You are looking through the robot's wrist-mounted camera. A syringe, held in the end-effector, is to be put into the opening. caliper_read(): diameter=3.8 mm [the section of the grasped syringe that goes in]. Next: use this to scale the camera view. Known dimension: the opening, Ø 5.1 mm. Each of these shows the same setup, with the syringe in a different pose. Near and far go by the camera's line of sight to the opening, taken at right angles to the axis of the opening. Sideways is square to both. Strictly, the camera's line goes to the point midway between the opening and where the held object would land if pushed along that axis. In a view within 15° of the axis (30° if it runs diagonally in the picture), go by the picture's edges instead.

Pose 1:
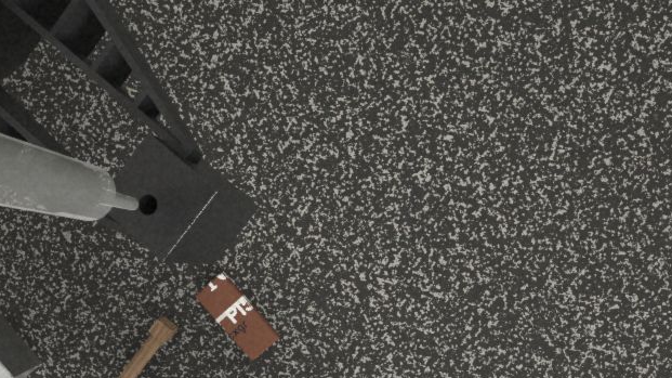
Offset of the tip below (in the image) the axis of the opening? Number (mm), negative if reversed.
1
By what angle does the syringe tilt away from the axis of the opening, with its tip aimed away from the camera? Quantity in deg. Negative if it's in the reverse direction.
-0.5
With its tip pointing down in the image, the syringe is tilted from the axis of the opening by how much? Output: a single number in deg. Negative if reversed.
0.8
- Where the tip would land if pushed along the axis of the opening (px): (137, 205)
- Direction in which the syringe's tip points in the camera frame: [0.19, 0.02, 0.98]

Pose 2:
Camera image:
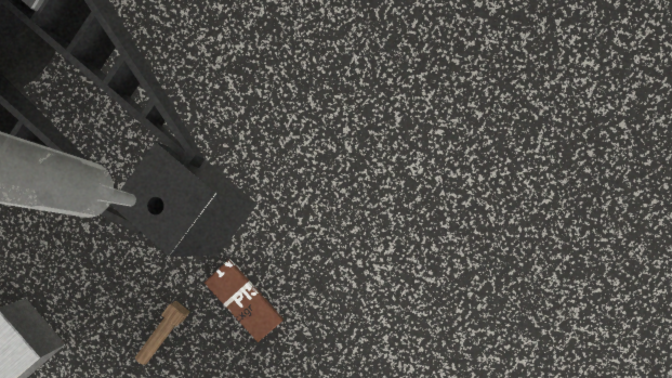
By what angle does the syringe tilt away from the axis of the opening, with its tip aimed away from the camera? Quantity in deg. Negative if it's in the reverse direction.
1.6
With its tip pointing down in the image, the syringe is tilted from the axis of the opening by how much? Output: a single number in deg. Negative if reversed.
2.3
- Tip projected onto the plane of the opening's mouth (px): (169, 206)
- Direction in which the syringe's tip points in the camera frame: [0.18, 0.00, 0.98]

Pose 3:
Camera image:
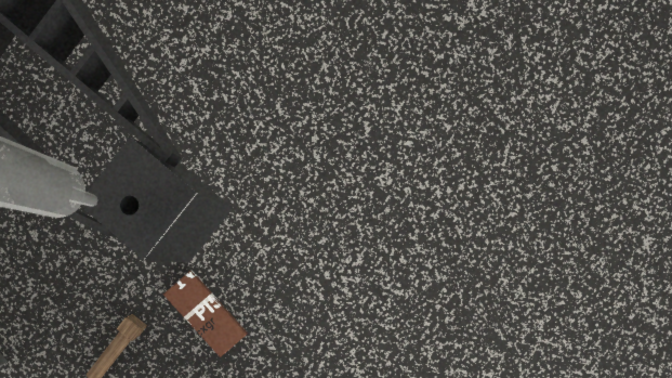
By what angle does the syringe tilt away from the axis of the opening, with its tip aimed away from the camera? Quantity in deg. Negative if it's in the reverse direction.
5.5
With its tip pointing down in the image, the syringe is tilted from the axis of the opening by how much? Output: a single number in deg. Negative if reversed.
1.4
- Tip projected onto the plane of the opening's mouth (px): (107, 204)
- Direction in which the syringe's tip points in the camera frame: [0.01, 0.00, 1.00]

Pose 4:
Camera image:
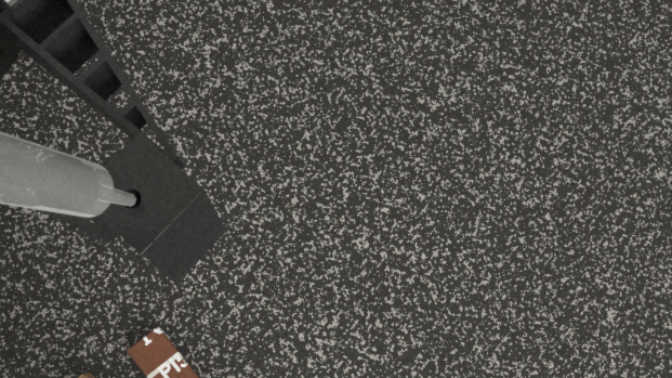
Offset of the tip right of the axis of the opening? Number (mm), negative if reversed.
1
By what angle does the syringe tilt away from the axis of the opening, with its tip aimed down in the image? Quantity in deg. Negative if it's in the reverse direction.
-12.9
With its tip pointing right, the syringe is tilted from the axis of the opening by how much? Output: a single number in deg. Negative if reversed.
10.2
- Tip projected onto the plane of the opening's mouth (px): (133, 203)
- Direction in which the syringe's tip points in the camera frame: [0.18, 0.00, 0.98]

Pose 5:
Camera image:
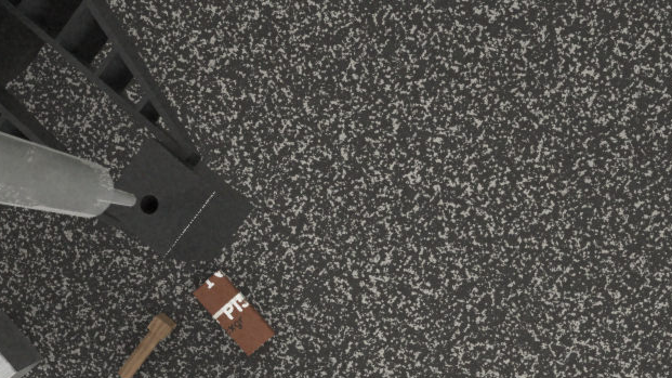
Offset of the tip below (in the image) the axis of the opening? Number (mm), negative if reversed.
0
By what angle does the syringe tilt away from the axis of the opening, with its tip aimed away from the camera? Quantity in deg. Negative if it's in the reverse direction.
0.0
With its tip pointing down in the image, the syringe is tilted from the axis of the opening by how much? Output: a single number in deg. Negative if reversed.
0.0
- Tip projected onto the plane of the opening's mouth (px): (149, 204)
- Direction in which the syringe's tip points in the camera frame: [0.18, 0.00, 0.98]

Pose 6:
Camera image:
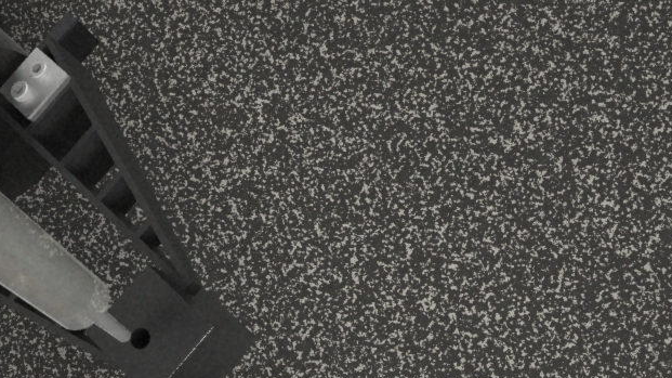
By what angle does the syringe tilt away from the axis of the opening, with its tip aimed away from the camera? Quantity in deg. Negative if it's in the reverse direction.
-3.5
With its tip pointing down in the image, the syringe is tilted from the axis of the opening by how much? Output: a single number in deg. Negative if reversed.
17.1
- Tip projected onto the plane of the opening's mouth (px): (132, 337)
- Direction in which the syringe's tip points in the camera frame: [0.19, 0.46, 0.86]

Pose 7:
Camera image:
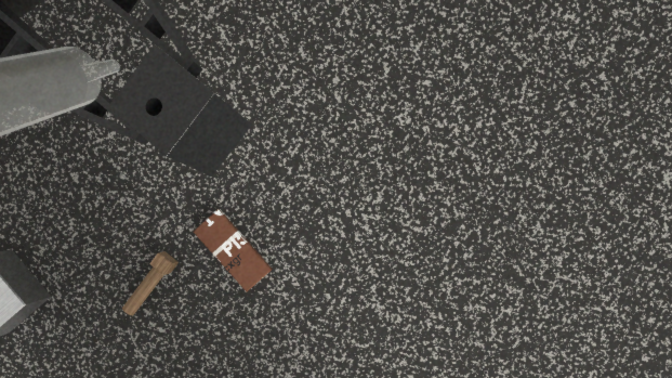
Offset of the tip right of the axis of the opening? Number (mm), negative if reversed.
4
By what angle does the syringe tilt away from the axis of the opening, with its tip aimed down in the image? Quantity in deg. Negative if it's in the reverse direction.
-25.5
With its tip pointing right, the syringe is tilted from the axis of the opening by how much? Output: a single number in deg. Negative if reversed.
-1.1
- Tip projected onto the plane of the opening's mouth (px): (166, 100)
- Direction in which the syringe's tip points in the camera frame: [0.14, -0.43, 0.89]

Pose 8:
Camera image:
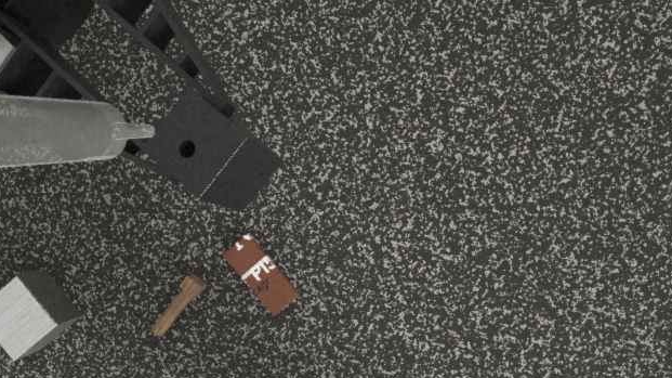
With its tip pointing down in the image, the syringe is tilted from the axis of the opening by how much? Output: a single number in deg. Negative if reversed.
-13.1
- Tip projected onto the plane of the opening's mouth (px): (196, 152)
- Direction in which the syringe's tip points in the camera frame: [0.27, -0.22, 0.94]
